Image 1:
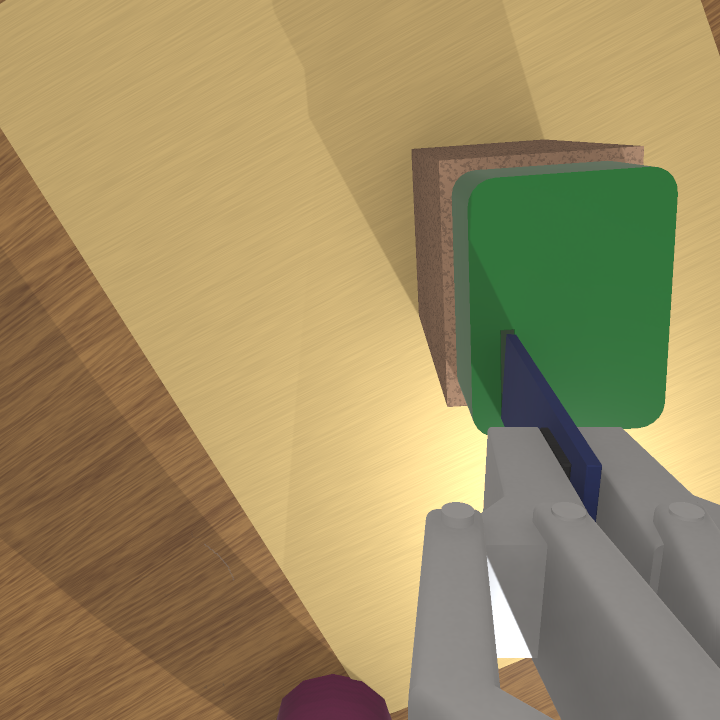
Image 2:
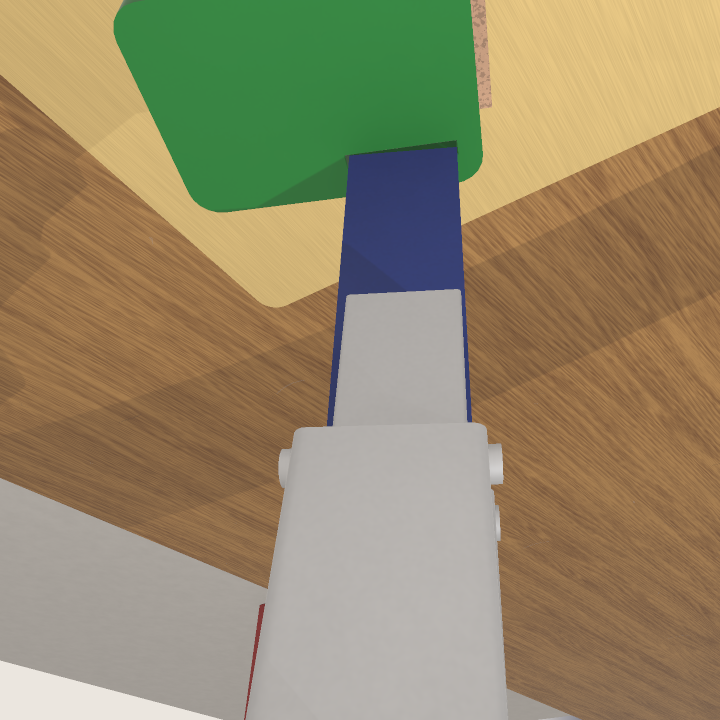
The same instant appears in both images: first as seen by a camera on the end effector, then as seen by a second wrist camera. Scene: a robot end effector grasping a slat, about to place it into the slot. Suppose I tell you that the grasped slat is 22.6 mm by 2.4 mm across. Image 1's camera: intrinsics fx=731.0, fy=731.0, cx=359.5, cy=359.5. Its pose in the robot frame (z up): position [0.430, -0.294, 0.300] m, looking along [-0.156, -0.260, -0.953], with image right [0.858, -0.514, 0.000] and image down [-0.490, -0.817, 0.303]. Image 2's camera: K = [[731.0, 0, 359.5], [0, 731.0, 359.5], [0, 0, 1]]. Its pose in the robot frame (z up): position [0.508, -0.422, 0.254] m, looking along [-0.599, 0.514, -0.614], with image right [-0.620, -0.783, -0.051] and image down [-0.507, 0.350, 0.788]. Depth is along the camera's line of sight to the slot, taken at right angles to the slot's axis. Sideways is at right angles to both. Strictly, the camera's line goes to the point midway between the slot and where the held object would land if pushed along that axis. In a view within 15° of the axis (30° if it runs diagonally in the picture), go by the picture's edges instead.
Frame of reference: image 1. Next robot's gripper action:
Twist the slat 4° counterclockwise, as seen from its rear end. Then push it straight in.
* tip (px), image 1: (508, 376)
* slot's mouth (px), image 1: (507, 374)
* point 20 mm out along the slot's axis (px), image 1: (524, 403)
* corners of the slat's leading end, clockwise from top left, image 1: (506, 333), (515, 334), (510, 418), (500, 418)
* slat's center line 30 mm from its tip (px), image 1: (531, 422)
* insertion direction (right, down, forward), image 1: [0.00, -0.30, 0.95]
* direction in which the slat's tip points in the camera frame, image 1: [0.02, -0.31, 0.95]
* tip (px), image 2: (403, 155)
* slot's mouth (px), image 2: (400, 155)
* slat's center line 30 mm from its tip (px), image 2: (401, 257)
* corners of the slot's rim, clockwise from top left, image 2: (345, 156), (456, 140), (457, 153), (348, 168)
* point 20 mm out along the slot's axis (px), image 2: (399, 218)
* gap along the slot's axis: 0.0 cm
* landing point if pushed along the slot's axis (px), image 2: (403, 154)
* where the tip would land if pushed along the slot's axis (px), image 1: (508, 376)
